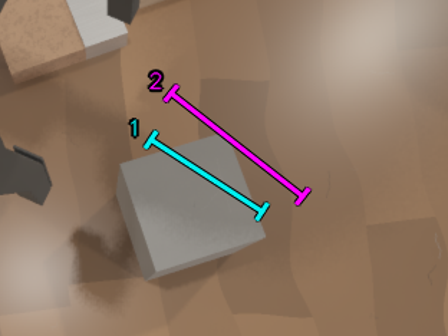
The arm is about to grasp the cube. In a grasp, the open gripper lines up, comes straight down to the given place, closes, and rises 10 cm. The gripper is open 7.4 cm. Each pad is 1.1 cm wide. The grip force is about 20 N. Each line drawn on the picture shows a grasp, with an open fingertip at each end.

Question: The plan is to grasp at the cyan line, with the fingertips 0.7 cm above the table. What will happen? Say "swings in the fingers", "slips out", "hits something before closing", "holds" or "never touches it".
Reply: slips out
